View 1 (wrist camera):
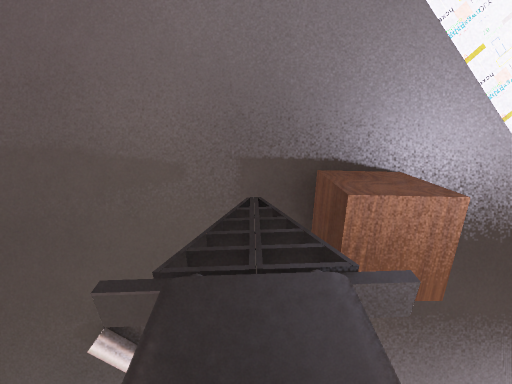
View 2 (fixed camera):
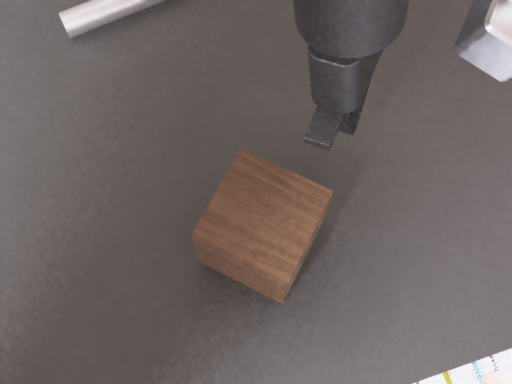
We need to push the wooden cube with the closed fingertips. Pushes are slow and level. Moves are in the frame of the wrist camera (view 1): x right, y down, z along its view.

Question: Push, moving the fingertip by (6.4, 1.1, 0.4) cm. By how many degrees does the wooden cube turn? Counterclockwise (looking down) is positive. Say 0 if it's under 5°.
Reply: -8

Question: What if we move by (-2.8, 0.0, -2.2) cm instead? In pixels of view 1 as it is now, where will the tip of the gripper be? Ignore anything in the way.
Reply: (190, 207)

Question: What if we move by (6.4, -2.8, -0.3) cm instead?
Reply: (377, 152)
